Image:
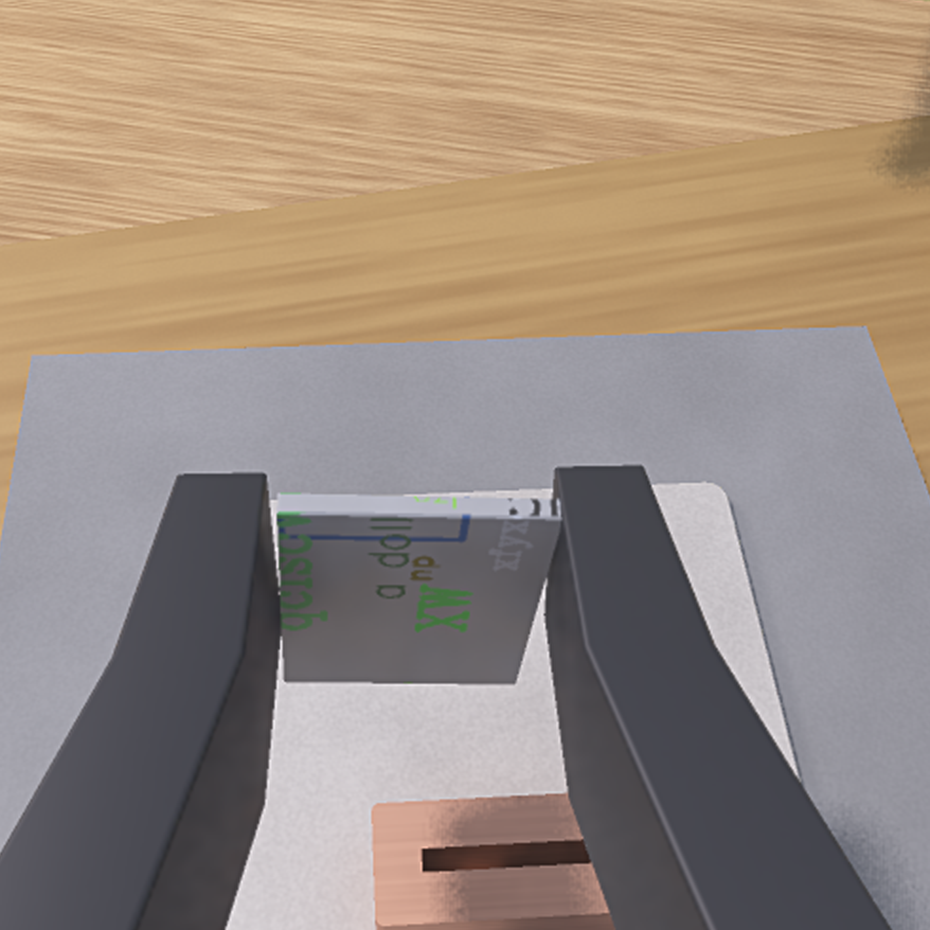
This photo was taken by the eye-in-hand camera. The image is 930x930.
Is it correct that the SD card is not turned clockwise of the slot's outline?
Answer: No
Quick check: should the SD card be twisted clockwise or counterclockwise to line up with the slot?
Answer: counterclockwise
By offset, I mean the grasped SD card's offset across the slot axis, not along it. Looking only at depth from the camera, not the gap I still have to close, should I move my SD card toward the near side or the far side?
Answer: Toward the near side.
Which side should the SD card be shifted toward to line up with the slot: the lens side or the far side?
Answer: the lens side
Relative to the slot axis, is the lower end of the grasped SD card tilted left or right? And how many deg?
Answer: 3 deg left
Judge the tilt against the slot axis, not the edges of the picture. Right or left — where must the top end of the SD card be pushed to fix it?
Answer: It must be pushed to the left.
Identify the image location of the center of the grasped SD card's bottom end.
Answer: (400, 675)
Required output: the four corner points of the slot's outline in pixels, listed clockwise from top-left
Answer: (421, 848), (616, 837), (620, 861), (422, 872)
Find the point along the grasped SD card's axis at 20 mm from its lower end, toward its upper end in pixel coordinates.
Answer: (411, 577)
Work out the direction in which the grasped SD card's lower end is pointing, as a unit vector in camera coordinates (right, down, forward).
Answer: [-0.06, 0.62, 0.78]
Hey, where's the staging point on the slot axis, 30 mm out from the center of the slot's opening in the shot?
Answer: (543, 762)
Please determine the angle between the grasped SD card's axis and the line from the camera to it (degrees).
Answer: 26
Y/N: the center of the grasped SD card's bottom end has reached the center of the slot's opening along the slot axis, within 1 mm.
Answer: No
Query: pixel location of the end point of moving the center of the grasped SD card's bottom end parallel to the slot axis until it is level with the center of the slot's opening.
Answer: (398, 808)
